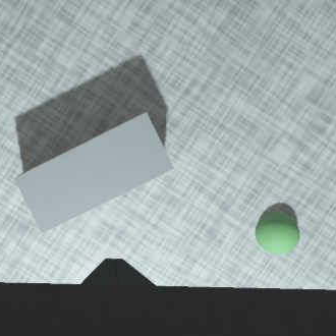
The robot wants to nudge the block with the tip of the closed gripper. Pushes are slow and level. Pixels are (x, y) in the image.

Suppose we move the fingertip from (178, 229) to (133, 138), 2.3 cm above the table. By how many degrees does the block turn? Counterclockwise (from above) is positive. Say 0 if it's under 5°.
31

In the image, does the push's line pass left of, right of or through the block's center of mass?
Right of it

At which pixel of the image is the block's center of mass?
(93, 170)
